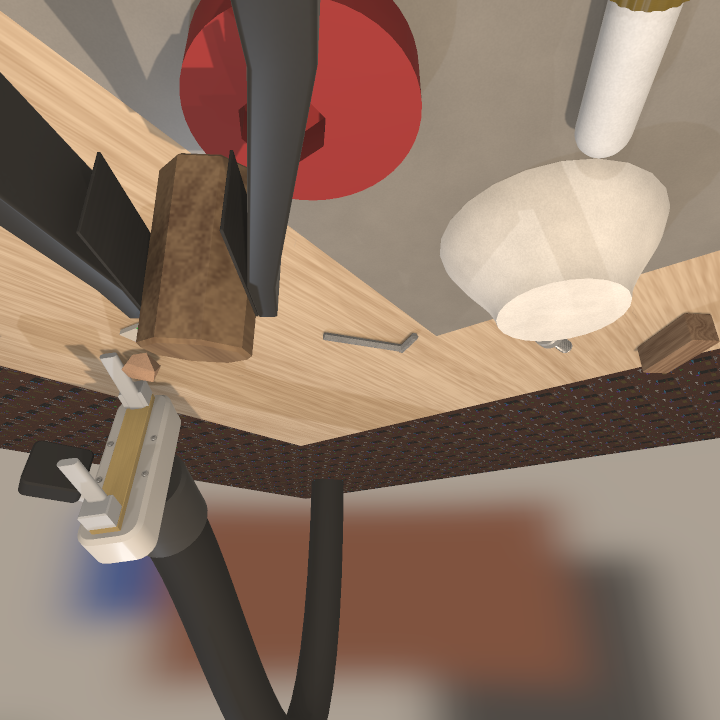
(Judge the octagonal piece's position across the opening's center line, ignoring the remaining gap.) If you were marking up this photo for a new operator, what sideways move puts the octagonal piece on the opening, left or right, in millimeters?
Right, 19.3 mm

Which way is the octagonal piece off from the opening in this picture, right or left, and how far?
Left, 19.3 mm

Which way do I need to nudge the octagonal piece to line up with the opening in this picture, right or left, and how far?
Right, 19.3 mm

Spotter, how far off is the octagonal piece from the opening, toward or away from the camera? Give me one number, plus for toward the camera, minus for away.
+9.4 mm

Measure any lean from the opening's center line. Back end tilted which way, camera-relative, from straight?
Away from the camera.

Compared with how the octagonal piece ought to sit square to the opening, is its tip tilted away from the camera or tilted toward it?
Toward it

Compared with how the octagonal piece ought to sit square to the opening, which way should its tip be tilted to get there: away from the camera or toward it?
Away from the camera
